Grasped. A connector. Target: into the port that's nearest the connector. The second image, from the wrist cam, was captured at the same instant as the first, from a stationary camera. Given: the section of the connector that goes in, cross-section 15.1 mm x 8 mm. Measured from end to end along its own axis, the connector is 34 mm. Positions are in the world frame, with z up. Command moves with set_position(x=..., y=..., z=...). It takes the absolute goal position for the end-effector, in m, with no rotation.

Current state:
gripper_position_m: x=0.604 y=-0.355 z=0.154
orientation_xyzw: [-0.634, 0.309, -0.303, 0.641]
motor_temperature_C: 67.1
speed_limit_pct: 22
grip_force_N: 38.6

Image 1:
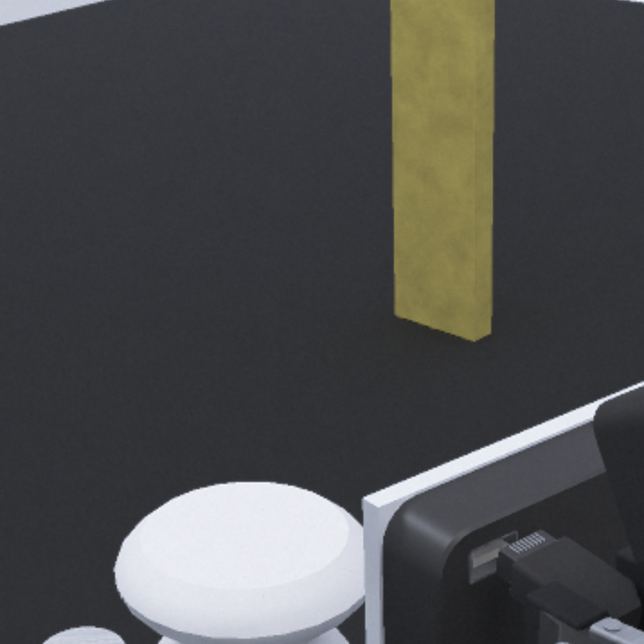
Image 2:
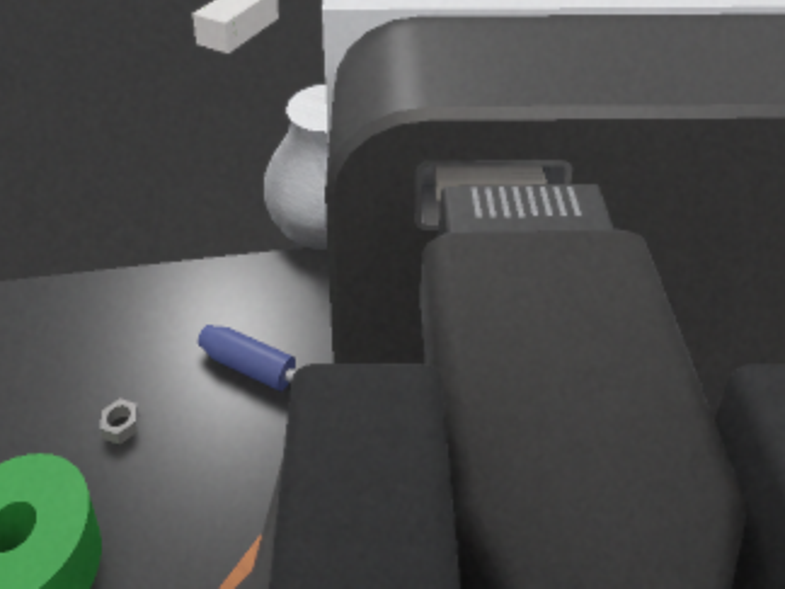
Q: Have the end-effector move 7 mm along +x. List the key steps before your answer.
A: Now at x=0.604 y=-0.355 z=0.154
Move by x=0.007 y=0.000 z=0.000
x: 0.604 + 0.007 = 0.611
y: -0.355 + 0.000 = -0.355
z: 0.154 + 0.000 = 0.154
Answer: set_position(x=0.611, y=-0.355, z=0.154)
